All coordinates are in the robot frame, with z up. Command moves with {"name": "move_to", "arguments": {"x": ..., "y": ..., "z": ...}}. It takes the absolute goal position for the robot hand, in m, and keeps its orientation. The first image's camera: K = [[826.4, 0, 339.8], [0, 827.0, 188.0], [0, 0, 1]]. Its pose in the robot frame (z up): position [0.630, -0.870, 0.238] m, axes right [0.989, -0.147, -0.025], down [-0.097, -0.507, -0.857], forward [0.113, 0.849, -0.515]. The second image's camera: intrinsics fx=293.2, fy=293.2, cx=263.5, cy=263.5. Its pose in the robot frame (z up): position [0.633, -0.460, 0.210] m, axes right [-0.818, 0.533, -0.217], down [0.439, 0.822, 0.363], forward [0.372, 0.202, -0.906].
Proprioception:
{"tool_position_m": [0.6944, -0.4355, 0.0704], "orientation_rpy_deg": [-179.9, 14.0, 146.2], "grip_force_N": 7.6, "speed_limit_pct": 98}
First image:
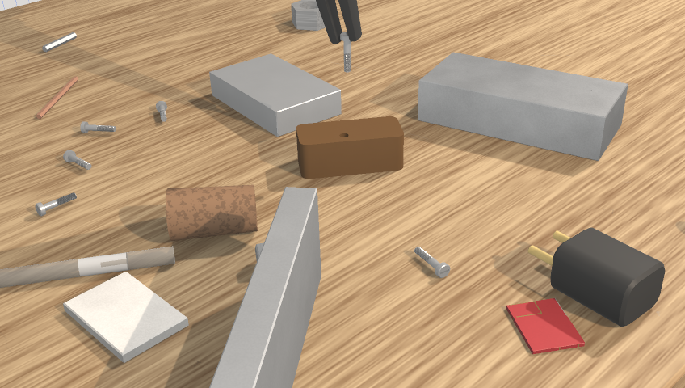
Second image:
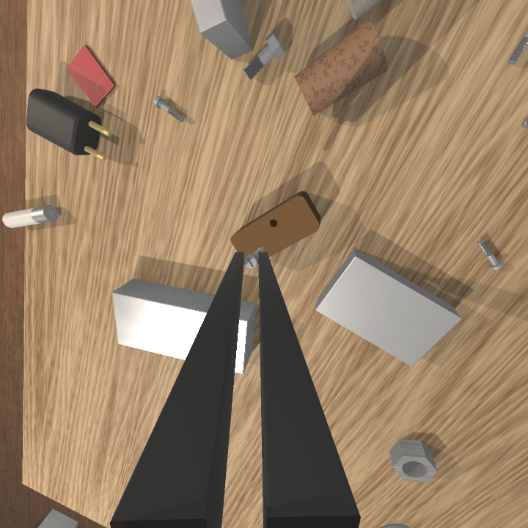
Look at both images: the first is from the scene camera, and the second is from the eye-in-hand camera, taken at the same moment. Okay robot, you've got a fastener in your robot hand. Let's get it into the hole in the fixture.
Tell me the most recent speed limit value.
98%
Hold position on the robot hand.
{"name": "move_to", "arguments": {"x": 0.6944, "y": -0.4355, "z": 0.0704}}
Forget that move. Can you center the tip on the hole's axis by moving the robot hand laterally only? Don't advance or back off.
{"name": "move_to", "arguments": {"x": 0.6907, "y": -0.4412, "z": 0.0704}}
